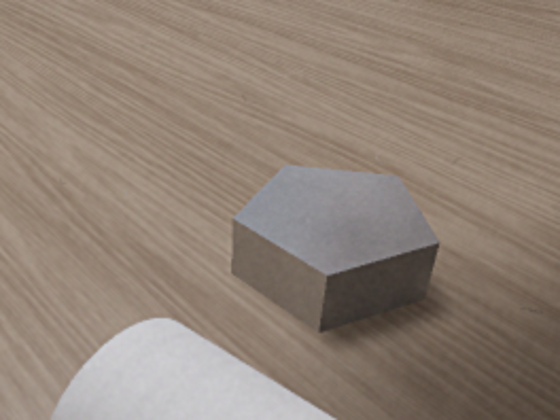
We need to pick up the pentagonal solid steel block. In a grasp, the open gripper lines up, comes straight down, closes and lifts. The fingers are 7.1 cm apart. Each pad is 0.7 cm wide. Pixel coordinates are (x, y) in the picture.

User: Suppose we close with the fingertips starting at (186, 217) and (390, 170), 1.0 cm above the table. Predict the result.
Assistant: A finger catches its edge, and pushes it aside.
